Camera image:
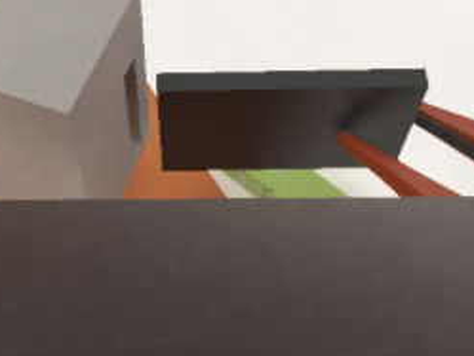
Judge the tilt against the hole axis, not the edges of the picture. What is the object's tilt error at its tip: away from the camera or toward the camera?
The tip is off by 11° toward the camera.
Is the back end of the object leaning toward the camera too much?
No
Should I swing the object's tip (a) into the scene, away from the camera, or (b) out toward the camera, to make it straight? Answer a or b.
a
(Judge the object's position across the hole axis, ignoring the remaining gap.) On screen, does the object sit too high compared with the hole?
No
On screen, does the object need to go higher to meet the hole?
Yes
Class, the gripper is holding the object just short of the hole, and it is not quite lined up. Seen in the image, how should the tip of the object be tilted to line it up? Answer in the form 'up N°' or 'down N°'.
up 19°
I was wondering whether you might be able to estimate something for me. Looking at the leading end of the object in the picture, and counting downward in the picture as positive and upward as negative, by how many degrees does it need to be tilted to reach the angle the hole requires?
-19°
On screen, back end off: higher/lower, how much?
Higher, 19°
